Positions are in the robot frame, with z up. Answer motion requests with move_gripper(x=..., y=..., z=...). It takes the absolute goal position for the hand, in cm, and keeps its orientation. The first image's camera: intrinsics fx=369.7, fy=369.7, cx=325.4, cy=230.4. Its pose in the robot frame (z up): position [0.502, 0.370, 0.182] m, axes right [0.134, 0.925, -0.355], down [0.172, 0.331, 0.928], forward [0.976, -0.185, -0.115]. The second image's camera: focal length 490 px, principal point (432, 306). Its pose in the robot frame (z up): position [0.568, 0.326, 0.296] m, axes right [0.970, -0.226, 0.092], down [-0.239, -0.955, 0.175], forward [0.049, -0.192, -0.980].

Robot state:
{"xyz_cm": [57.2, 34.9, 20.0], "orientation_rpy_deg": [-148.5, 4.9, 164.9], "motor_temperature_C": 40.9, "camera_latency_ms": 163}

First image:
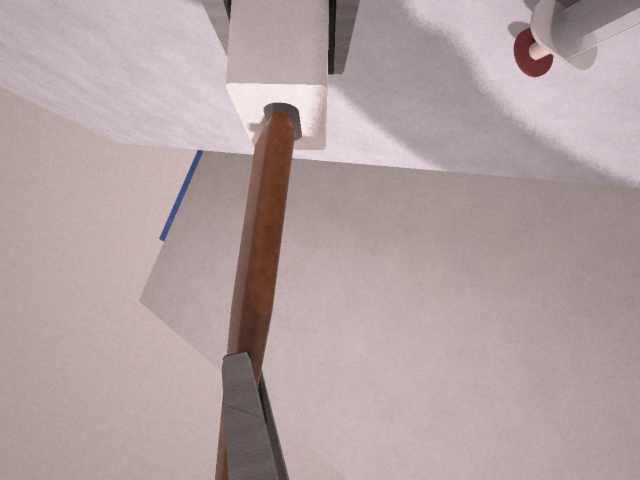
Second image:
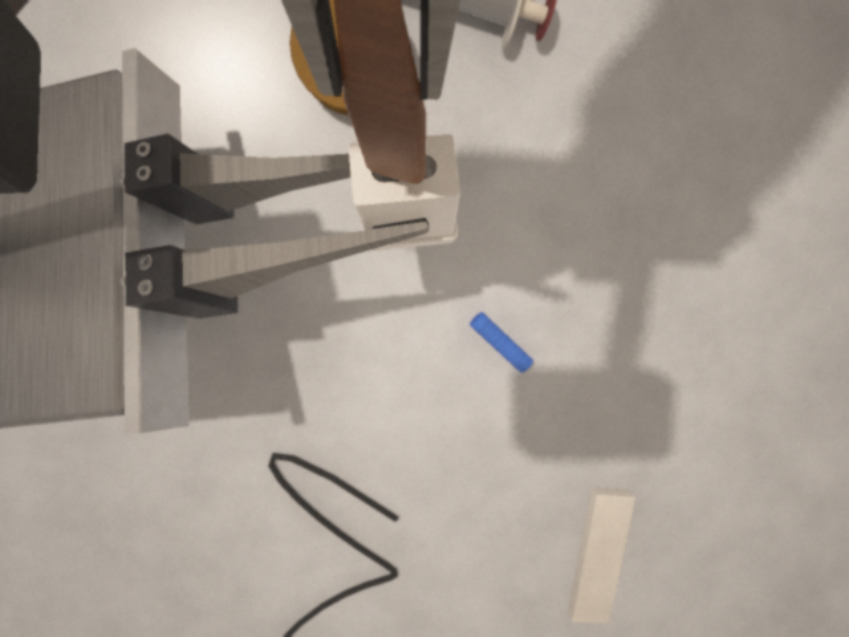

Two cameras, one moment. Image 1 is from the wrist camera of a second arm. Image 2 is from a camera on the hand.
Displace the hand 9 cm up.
move_gripper(x=57.2, y=34.9, z=29.0)
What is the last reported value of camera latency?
163 ms
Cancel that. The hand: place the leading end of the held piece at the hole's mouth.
move_gripper(x=57.4, y=35.0, z=19.9)
